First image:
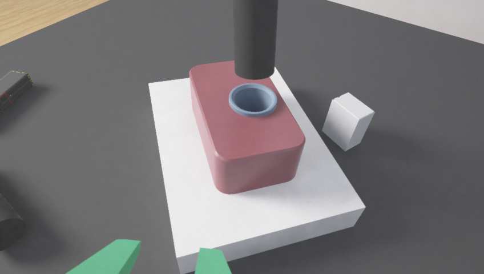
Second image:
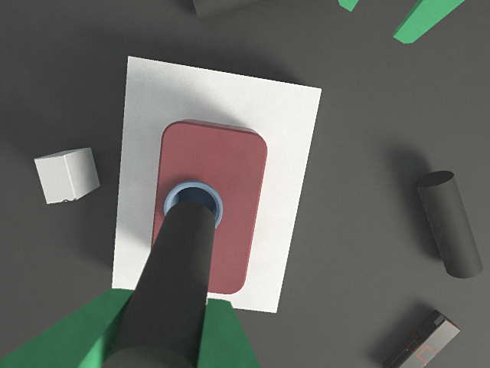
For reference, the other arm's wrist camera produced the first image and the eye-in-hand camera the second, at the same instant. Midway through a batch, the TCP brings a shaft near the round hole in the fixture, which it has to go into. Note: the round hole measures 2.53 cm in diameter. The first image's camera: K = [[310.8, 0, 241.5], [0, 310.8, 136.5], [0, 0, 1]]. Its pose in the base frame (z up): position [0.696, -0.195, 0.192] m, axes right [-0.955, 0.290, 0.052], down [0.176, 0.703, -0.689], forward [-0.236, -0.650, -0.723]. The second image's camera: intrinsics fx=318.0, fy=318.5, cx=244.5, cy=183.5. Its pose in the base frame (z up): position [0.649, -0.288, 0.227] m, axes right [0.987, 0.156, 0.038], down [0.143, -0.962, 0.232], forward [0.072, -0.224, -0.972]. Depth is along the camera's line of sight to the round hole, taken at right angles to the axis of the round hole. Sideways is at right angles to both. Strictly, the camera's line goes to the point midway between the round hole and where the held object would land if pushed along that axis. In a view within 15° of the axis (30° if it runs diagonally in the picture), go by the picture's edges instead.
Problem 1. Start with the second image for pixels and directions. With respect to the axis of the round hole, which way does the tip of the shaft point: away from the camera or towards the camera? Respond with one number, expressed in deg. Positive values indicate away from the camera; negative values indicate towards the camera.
-9

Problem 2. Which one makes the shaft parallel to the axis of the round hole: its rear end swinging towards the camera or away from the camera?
Towards

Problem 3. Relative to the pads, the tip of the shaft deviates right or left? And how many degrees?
1 degree left
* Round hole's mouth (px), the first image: (253, 97)
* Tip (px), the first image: (254, 70)
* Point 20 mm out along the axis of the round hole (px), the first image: (255, 72)
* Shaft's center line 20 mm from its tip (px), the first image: (254, 38)
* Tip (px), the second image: (190, 223)
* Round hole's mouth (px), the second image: (193, 210)
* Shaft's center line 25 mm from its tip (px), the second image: (181, 255)
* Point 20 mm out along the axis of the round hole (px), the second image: (188, 223)
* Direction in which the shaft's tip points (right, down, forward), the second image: [-0.03, -0.39, 0.92]
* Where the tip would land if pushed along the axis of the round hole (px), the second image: (195, 209)
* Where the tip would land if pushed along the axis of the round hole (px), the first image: (251, 98)
